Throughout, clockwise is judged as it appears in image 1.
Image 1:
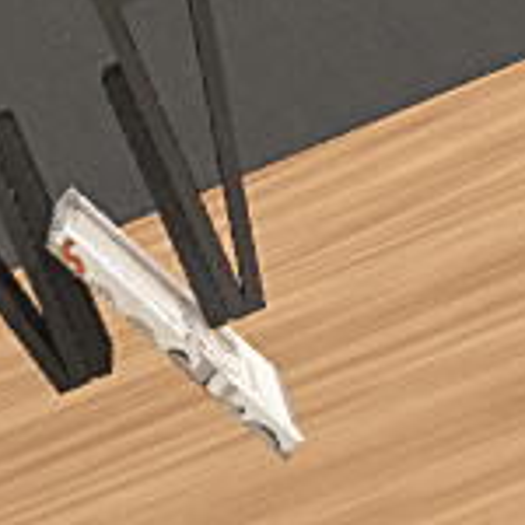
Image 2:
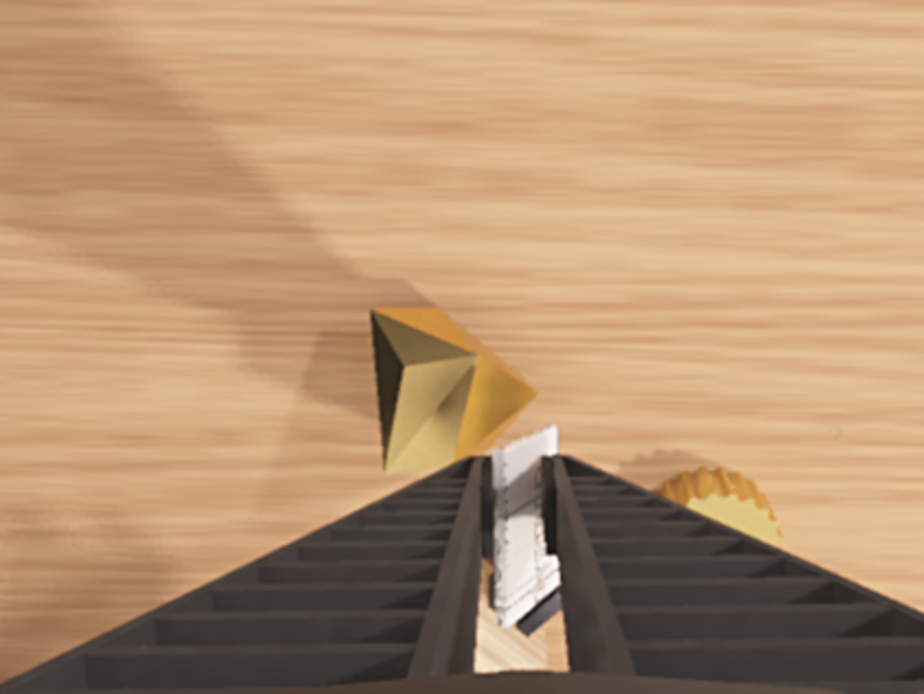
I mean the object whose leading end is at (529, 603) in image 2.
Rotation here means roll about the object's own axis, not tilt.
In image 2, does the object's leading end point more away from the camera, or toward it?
away

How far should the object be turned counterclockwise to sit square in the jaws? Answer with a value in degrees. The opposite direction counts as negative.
-25
